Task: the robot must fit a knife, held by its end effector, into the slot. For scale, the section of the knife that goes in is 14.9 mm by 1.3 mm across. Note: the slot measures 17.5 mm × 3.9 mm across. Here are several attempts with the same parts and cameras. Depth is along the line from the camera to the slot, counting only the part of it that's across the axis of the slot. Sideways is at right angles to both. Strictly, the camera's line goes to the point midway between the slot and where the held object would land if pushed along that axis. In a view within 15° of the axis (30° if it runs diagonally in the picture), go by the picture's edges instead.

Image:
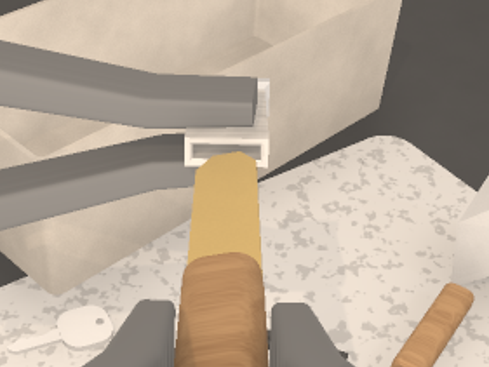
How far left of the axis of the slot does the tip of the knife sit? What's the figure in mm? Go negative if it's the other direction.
0.0
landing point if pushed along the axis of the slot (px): (226, 152)
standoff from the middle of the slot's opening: 1.3 mm

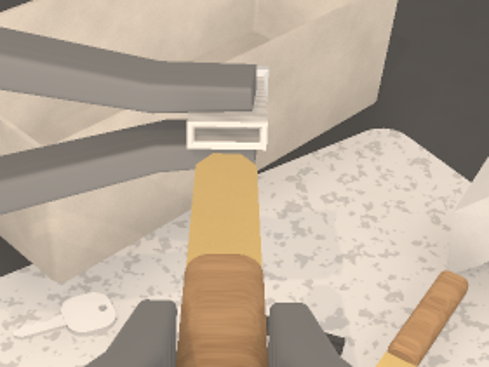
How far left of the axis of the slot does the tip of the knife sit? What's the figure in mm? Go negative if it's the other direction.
0.0
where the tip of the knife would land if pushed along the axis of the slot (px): (226, 135)
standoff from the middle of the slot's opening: 12.8 mm

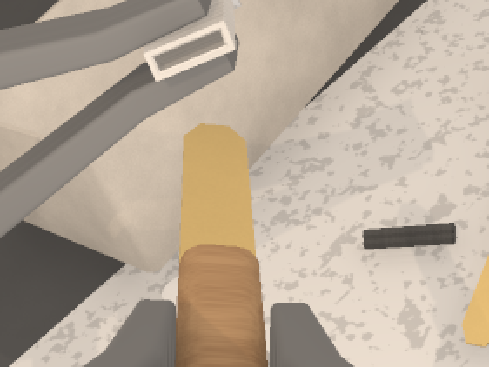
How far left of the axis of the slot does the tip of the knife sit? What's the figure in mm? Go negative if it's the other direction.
-7.1
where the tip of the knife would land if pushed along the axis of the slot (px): (214, 114)
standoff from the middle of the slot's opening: 7.6 mm

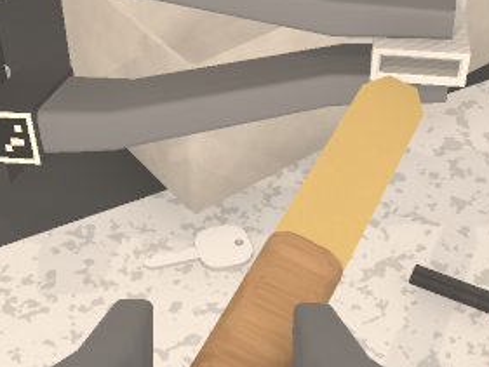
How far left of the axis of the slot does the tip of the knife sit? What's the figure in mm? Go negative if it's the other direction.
3.7
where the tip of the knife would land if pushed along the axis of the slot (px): (402, 80)
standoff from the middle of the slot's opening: 1.5 mm

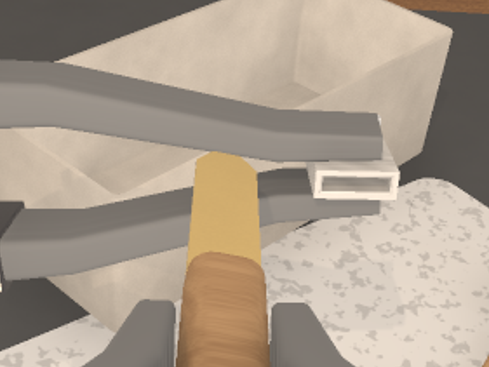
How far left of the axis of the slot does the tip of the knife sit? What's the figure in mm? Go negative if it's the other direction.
30.6
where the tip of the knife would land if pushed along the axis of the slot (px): (226, 154)
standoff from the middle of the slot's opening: 0.2 mm

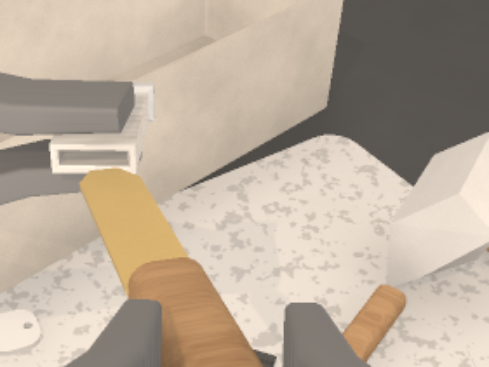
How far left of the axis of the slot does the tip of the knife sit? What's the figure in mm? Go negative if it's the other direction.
-3.4
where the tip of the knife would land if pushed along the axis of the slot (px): (104, 168)
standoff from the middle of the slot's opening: 1.2 mm

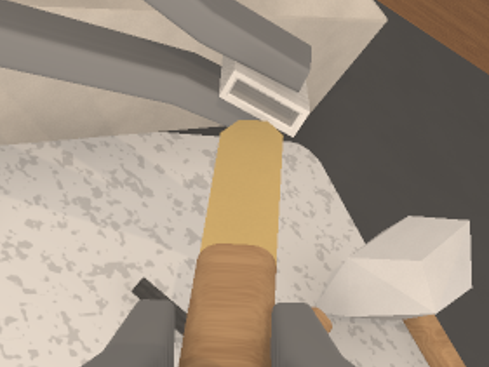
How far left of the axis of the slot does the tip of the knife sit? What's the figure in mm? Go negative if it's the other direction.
2.7
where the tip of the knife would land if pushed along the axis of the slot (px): (253, 120)
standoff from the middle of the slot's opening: 0.3 mm

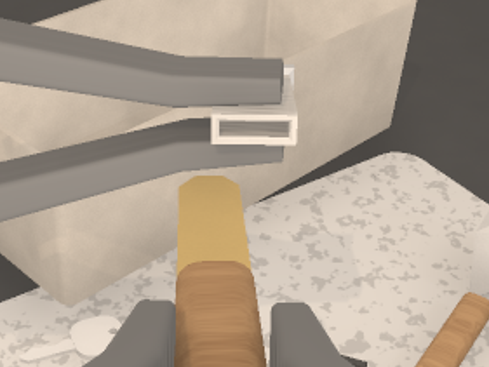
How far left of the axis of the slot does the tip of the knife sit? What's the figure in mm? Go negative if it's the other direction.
11.4
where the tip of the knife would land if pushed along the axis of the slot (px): (208, 176)
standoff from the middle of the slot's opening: 0.3 mm
